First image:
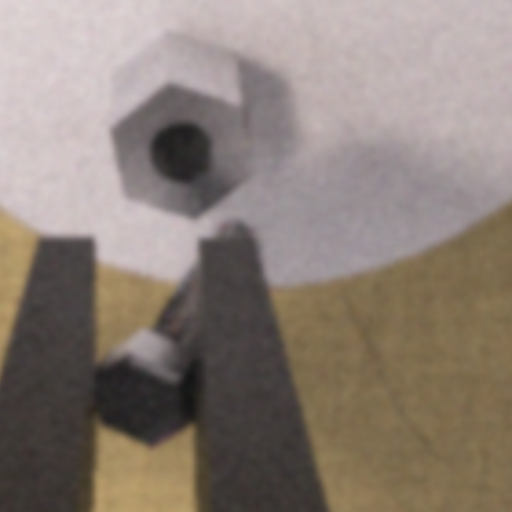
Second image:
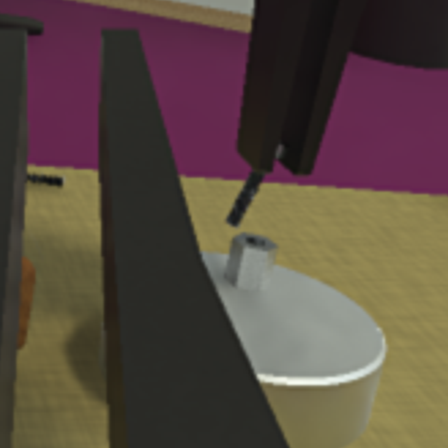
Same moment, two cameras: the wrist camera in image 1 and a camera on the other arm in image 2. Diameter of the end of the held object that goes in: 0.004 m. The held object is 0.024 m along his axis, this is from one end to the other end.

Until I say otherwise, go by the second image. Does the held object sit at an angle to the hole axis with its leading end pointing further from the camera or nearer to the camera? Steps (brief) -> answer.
Leading end at (231, 224)
10 mm back along its center line: (249, 189)
If it were straight, that would be at (238, 186)
The difference has a component of 1.7 px further from the camera
At about 1.29 px/mm, that's 1.7 / 1.29 = 1.3 mm
Its back end leans asin(1.3 / 10) = 7° that way, so its leading end points nearer to the camera
Answer: nearer
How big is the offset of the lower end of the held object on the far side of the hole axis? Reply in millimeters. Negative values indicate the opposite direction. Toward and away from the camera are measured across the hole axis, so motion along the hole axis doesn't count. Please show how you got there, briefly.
The second image: leading end at (231, 224), hole at (255, 241)
The first image: leading end at (237, 241), hole at (181, 152)
Let g be the gap along the axis, d the offset away from the second image's camera, and s the offset to the right in the second image
s ≈ -6.5 mm
In the second image it looks 2.9 mm out along the axis: 0.93 g + 0.36 d = 2.9
In the first image it looks 6.7 mm out along the axis: 0.4 g + 0.81 d - 0.42 s = 6.7
Solving: g = 1.5 mm, d = 4.2 mm
Answer: 4.2
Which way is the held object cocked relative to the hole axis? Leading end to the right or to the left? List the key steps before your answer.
Leading end at (231, 224)
10 mm back along its center line: (249, 189)
If it were straight, that would be at (238, 186)
The difference has a component of 11.1 px to the right
At about 4.17 px/mm, that's 11.1 / 4.17 = 2.7 mm
Its back end leans asin(2.7 / 10) = 16° that way, so its leading end points to the left
Answer: left
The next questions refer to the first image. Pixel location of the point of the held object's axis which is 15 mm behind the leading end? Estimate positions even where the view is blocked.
(178, 338)
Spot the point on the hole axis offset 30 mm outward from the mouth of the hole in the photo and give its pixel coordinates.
(188, 361)
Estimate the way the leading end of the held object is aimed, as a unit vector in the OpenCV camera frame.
[0.34, -0.49, 0.81]
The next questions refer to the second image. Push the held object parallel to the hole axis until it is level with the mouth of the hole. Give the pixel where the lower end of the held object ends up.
(230, 230)
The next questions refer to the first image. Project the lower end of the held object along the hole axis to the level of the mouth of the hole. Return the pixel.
(236, 232)
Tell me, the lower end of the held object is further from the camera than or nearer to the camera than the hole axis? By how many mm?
6.7 mm further
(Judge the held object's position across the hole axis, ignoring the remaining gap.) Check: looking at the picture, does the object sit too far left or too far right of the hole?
Too far right
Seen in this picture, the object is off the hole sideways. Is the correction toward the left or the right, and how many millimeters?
Toward the left, 3.6 mm
